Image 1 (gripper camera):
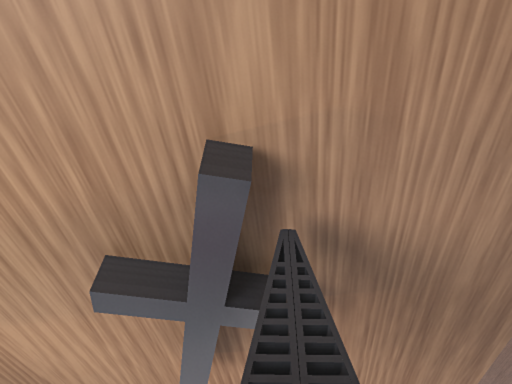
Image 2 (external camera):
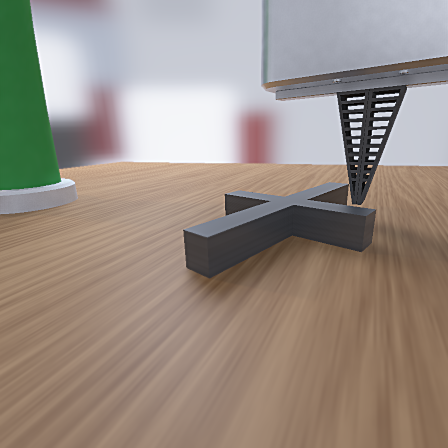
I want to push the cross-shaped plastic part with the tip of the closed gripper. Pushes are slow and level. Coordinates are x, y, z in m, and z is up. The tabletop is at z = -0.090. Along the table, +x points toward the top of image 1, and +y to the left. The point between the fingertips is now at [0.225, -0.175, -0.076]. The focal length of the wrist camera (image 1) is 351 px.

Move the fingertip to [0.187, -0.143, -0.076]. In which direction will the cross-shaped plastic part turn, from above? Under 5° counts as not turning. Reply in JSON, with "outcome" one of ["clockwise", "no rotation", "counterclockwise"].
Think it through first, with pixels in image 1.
The push goes from [286, 244] to [214, 299].
In image 1, it goes mostly left.
The center of mass is at [206, 295]. Projected to the push's height, it's at [205, 302].
The push's line passes through the center of mass.
Pushing left, through the center of mass, slides it with almost no turn.
Answer: {"outcome": "no rotation"}

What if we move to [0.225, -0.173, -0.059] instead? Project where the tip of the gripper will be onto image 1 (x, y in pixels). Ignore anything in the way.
[284, 281]

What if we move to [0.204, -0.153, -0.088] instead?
[236, 255]
